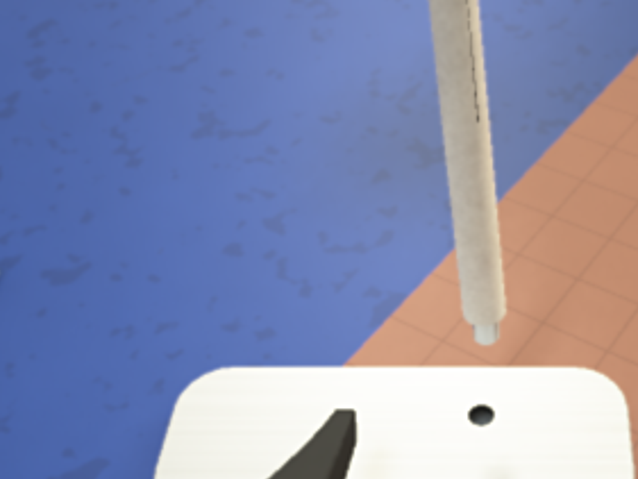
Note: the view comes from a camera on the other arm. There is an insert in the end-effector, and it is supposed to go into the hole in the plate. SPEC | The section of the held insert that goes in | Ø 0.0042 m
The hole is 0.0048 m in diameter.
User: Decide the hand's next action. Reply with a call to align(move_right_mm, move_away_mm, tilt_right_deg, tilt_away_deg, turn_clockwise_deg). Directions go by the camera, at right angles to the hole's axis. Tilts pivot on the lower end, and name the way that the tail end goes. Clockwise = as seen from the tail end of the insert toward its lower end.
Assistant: align(-1.4, -5.6, 3, -5, 0)
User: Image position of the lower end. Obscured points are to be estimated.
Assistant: (486, 336)
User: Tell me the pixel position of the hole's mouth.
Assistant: (481, 415)
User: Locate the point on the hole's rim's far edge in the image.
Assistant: (480, 403)
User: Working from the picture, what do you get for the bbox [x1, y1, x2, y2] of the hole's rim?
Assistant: [467, 403, 495, 426]
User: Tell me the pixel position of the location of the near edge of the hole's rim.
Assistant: (481, 426)
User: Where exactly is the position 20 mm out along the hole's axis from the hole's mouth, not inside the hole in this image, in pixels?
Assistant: (477, 335)
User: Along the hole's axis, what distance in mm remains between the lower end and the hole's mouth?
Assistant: 14 mm
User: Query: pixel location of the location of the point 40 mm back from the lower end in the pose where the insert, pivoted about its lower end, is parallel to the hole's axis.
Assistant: (479, 108)
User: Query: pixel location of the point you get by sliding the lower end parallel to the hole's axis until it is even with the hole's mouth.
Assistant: (488, 388)
